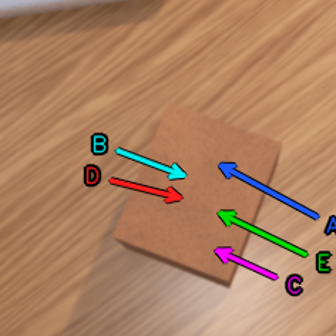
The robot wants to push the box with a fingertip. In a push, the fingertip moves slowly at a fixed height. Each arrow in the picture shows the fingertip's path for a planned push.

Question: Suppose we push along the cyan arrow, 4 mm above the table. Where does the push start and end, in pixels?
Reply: From (118, 150) to (183, 175)

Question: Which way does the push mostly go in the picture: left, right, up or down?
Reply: right

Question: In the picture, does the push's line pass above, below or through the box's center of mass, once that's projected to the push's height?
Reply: Above it

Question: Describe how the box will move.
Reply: It slides, and turns clockwise by about 15° (seen from above).
